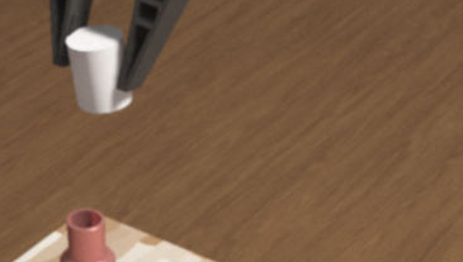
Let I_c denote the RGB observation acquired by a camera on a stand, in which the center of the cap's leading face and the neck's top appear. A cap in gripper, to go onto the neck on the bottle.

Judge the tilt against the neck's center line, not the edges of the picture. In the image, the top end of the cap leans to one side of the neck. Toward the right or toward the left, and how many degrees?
Toward the left, 7°
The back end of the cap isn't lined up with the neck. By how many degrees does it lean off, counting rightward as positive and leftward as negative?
-7°
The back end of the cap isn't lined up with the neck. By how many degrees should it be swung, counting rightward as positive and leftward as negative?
+7°
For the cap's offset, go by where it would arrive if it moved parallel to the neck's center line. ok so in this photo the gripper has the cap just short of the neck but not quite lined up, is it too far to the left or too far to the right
too far to the right
